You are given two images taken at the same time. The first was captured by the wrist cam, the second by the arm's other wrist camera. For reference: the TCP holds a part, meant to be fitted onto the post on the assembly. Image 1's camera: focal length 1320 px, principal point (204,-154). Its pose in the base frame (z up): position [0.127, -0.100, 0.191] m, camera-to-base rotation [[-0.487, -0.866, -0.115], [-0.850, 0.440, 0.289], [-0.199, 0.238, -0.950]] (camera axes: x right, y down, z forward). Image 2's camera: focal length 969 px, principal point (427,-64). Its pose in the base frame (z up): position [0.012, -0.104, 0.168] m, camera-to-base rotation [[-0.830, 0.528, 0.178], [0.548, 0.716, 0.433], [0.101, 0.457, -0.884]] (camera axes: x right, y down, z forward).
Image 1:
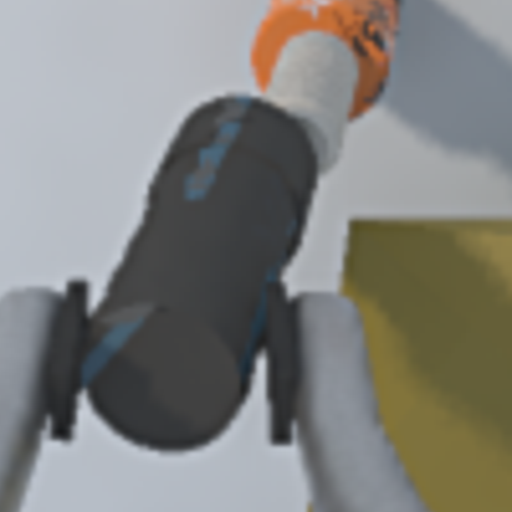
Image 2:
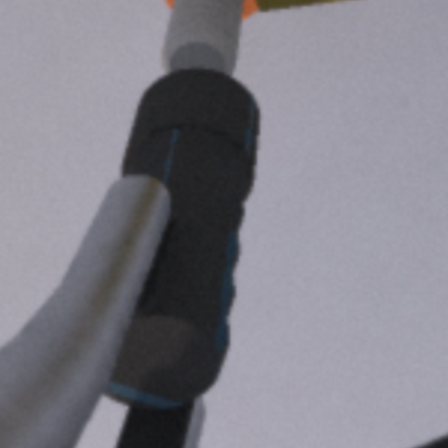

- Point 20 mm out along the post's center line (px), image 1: (268,235)
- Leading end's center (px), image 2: (199,116)
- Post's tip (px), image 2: (197,65)
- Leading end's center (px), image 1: (244,163)
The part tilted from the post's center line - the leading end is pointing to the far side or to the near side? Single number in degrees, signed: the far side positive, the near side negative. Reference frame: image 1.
1
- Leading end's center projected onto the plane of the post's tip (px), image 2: (203,93)
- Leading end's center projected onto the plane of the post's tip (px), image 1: (252,142)
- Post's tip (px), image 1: (294,146)
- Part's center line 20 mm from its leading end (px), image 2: (179,220)
